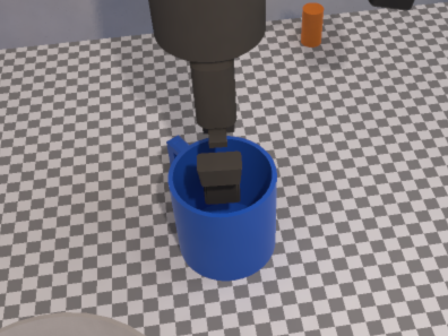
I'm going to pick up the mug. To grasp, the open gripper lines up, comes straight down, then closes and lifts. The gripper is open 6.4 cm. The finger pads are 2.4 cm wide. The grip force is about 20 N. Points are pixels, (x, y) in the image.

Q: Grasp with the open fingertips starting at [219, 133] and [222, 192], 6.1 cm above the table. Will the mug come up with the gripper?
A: Yes.
